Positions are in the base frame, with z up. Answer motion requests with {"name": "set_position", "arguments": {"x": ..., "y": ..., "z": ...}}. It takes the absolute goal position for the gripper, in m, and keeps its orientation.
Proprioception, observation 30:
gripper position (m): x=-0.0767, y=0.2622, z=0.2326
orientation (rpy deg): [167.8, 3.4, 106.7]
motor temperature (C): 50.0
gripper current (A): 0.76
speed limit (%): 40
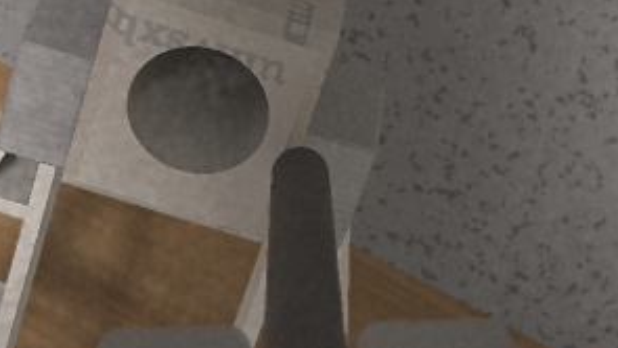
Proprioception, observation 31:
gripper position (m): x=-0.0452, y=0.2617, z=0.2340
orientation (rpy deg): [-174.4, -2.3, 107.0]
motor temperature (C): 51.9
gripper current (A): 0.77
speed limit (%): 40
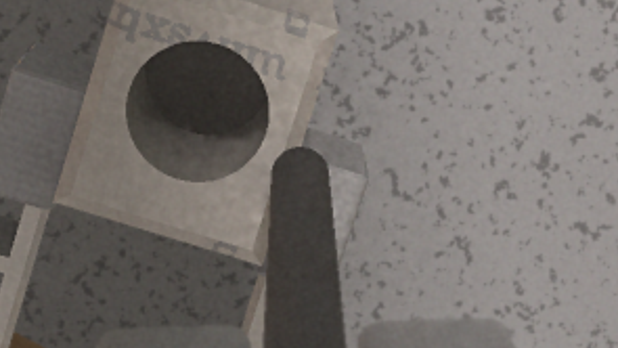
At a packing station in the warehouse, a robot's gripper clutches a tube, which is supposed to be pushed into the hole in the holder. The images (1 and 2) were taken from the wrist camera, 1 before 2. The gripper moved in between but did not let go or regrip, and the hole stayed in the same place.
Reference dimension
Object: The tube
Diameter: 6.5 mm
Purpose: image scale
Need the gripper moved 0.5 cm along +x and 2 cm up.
{"name": "set_position", "arguments": {"x": -0.0402, "y": 0.2617, "z": 0.2540}}
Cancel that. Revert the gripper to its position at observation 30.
{"name": "set_position", "arguments": {"x": -0.0767, "y": 0.2622, "z": 0.2326}}
